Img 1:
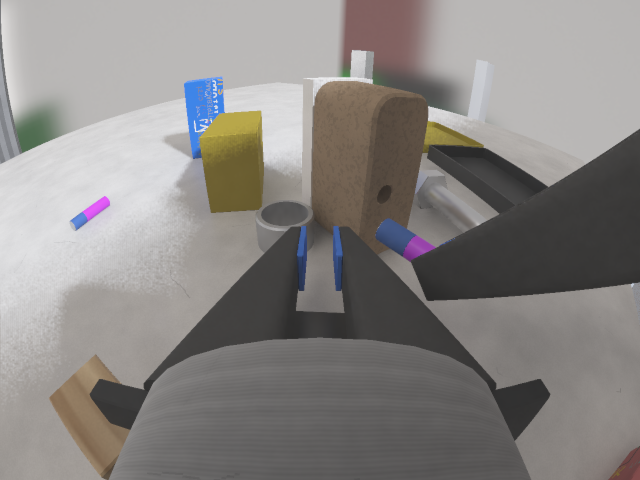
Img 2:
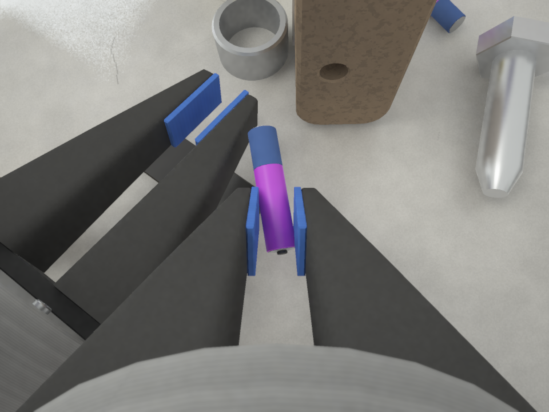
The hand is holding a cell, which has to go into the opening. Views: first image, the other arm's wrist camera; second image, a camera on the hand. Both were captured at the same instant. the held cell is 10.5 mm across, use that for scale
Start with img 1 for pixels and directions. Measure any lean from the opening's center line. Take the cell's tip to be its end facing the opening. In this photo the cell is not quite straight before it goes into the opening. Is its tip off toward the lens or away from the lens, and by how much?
Toward the lens, 10°
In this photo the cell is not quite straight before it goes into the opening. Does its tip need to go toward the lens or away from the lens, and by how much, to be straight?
Away from the lens, 10°
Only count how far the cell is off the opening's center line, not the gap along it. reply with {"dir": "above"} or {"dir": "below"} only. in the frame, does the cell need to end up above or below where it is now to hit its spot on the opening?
{"dir": "above"}
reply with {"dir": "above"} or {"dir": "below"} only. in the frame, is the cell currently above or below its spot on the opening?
{"dir": "below"}
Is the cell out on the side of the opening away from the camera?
No
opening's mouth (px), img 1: [385, 195]
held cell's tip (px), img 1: [382, 228]
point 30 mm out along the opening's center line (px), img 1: [429, 221]
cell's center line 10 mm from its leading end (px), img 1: [401, 240]
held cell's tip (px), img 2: [261, 130]
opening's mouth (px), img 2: [333, 73]
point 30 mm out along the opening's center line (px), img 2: [337, 144]
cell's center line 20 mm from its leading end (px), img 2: [270, 183]
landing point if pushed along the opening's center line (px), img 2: [262, 71]
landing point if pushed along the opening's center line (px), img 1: [345, 203]
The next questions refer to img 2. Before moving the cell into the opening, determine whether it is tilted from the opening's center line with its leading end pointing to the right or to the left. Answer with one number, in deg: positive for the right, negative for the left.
-9
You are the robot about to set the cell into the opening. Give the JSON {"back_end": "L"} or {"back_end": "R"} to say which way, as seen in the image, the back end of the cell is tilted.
{"back_end": "R"}
